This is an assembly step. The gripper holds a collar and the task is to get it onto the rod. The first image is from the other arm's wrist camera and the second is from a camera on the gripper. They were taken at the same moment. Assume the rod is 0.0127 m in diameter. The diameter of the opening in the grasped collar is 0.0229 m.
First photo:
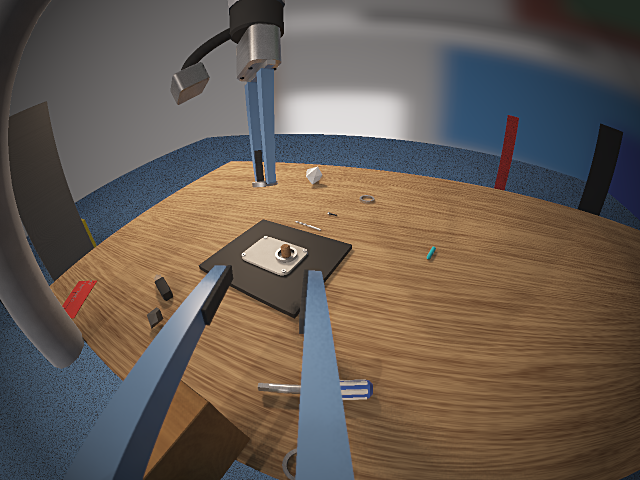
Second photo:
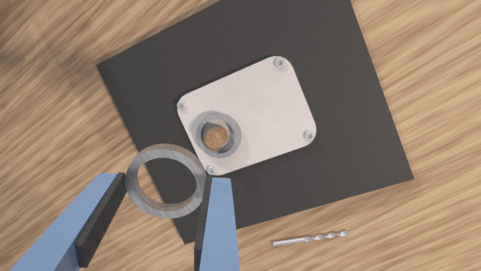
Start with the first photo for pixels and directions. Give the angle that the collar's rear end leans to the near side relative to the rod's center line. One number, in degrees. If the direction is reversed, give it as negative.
-15
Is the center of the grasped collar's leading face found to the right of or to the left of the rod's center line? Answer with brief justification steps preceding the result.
Leading end at (265, 185), rod at (285, 245)
Gap along the axis ≈ 84.0 mm
Pushed straight on, it lands at (274, 245)
Its miss has a component of 10.8 px left
Scale that way ≈ 0.77 px/mm
Offset = 10.8 / 0.77 = 14.0 mm
Final answer: left
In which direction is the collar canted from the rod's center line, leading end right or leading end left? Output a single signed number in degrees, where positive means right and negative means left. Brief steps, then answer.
Leading end at (265, 185)
10 mm back along its center line: (264, 177)
If it were straight, that would be at (264, 177)
The difference has a component of 0.3 px right
At about 0.88 px/mm, that's 0.3 / 0.88 = 0.3 mm
Its rear end leans asin(0.3 / 10) = 2° that way, so its leading end points left
Final answer: -2
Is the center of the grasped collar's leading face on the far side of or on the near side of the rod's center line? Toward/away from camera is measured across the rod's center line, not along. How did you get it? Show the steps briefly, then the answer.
The first photo: leading end at (265, 185), rod at (285, 245)
The second photo: leading end at (167, 178), rod at (212, 141)
Let g be the gap along the axis, d the offset away from the first photo's camera, and s the offset to the right in the first photo
s ≈ -14.1 mm
In the first photo it looks 71.5 mm out along the axis: 0.82 g + 0.56 d + 0.01 s = 71.5
In the second photo it looks -1.4 mm across the axis (down is positive): 0.93 d + 0.37 s = -1.4
Solving: g = 84.6 mm, d = 4.1 mm
Final answer: far side
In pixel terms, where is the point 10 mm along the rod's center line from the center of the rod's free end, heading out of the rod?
(284, 239)
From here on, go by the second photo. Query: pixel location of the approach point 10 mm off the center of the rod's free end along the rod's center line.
(206, 146)
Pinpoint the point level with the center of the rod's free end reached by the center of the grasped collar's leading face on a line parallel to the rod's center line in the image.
(226, 124)
